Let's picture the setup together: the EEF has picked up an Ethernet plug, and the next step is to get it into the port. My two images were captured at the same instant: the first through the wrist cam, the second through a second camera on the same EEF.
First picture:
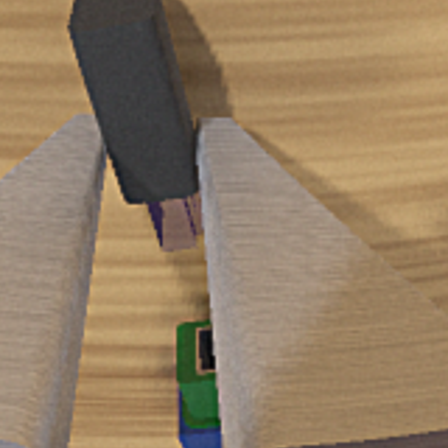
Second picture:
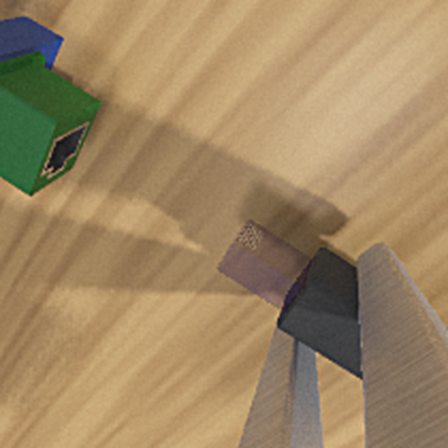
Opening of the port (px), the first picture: (215, 348)
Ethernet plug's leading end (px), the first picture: (180, 229)
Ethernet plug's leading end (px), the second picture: (232, 242)
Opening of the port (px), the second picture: (65, 147)
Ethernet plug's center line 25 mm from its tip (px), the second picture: (342, 312)
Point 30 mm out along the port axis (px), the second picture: (196, 230)
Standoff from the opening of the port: 36.8 mm
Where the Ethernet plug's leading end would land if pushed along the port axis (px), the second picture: (74, 142)
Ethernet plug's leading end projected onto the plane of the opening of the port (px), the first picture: (214, 337)
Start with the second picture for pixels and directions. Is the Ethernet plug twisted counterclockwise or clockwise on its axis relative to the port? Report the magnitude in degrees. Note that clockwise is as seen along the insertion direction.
0°
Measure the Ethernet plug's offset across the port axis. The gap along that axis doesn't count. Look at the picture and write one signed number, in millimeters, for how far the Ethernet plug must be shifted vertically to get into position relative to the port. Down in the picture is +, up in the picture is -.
+1.7 mm
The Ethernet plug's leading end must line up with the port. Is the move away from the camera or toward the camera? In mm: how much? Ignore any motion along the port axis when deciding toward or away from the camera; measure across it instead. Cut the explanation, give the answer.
Toward, 2.8 mm
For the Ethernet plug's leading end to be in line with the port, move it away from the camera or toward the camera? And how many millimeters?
Toward, 2.8 mm
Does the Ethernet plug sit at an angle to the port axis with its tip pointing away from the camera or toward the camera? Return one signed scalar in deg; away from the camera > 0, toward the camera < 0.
0
